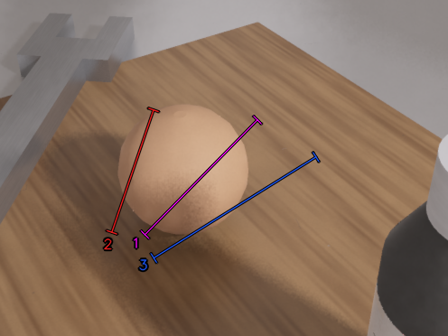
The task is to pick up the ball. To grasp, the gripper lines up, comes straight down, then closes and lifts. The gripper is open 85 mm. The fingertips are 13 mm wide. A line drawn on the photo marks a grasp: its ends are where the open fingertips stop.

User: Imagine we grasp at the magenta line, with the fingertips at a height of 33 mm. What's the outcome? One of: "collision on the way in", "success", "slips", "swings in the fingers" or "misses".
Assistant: success
